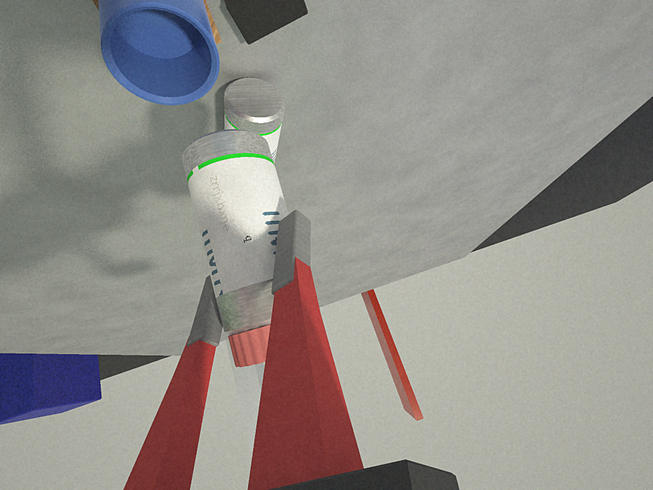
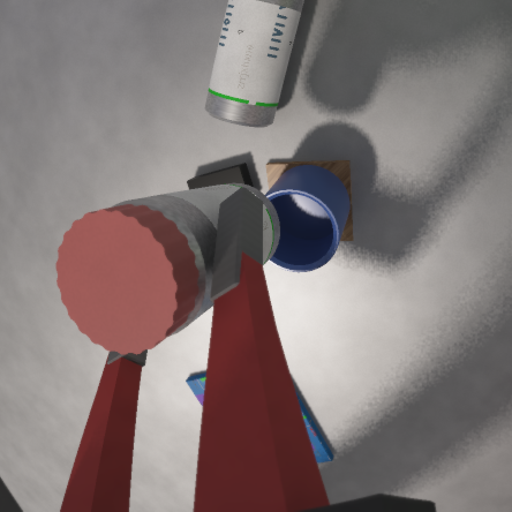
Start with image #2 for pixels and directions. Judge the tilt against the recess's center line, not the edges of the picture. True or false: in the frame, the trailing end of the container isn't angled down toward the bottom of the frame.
True
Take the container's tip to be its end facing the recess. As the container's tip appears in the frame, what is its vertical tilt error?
Tip tilted down
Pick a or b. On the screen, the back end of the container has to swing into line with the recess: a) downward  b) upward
a
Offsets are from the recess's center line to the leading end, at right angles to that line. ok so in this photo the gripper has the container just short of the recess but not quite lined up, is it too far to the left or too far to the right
too far to the left
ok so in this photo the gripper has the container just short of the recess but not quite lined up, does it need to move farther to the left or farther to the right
farther to the right
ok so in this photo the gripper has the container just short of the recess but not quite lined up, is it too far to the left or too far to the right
too far to the left
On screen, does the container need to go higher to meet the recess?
No
